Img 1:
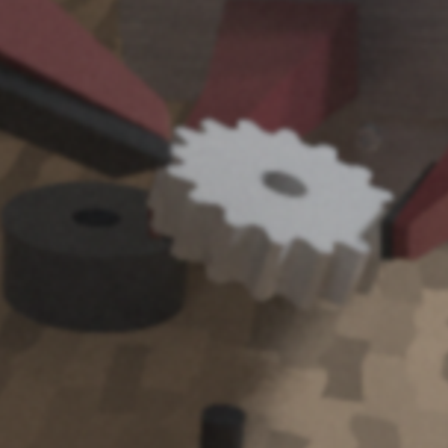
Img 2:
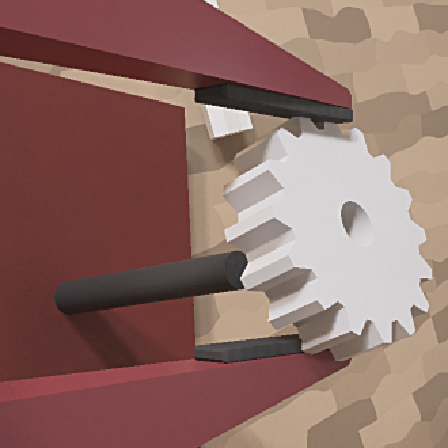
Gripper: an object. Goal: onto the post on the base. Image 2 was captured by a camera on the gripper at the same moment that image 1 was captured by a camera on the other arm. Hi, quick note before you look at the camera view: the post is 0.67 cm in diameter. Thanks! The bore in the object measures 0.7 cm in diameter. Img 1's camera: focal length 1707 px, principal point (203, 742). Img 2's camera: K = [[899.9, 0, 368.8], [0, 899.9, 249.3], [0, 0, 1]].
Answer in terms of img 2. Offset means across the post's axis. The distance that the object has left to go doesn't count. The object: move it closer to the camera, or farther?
Farther

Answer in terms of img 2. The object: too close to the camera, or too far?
Too close

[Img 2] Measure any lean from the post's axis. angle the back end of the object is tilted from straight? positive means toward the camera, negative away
-2°

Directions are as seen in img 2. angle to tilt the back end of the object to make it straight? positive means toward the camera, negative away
+2°

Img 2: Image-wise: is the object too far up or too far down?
Too far up

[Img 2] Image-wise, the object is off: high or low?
High

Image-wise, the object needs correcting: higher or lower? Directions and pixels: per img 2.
Lower

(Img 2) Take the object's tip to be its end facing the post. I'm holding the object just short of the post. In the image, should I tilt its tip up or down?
Up

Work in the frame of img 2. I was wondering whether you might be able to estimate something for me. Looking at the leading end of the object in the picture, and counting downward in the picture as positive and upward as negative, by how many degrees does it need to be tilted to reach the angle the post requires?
-13°

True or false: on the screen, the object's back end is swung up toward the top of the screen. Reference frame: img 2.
True
